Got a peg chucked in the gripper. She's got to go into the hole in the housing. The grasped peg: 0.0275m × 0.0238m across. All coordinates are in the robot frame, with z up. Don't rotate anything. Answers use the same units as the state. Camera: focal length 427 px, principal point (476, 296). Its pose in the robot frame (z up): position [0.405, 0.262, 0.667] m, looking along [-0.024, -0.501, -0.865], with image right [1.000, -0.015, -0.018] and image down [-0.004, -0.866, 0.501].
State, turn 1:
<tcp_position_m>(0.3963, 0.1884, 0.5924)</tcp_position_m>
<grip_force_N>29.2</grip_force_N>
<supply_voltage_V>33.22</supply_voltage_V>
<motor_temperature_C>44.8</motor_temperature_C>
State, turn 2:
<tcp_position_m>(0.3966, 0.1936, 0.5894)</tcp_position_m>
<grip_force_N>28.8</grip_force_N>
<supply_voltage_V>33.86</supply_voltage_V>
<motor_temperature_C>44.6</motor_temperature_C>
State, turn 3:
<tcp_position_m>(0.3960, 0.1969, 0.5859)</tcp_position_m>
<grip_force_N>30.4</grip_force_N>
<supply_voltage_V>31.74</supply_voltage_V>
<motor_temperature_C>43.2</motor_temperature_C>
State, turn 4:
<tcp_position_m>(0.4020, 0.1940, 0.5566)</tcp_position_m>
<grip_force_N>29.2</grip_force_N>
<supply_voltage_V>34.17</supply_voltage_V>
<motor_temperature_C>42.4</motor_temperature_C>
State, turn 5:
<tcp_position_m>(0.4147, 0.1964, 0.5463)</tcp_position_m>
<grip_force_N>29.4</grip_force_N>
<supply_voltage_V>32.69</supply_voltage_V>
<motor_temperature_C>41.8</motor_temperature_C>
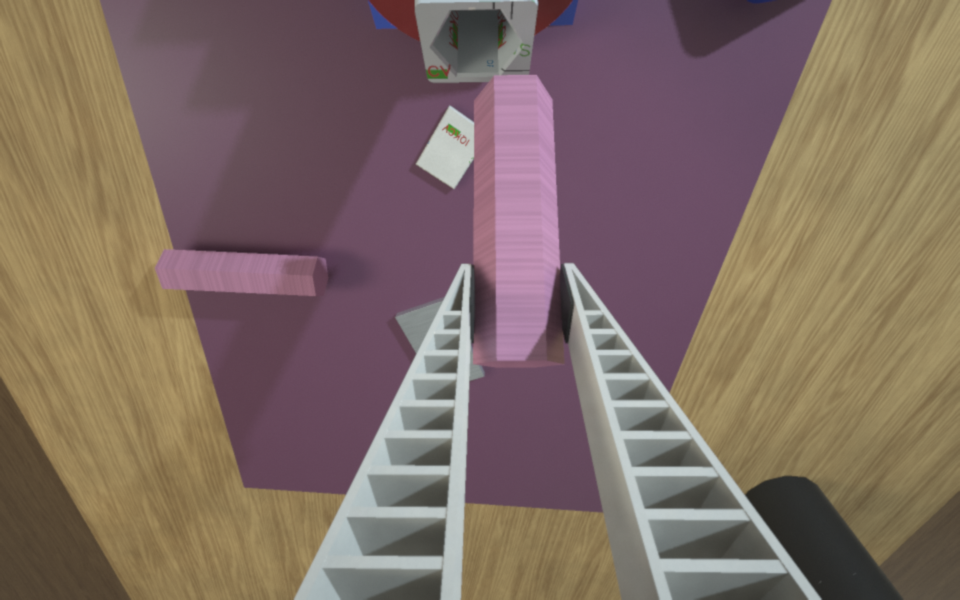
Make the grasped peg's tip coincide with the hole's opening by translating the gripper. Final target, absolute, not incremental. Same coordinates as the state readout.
(0.4023, 0.2129, 0.5509)

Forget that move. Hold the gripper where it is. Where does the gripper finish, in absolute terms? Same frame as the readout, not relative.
(0.4147, 0.1964, 0.5463)
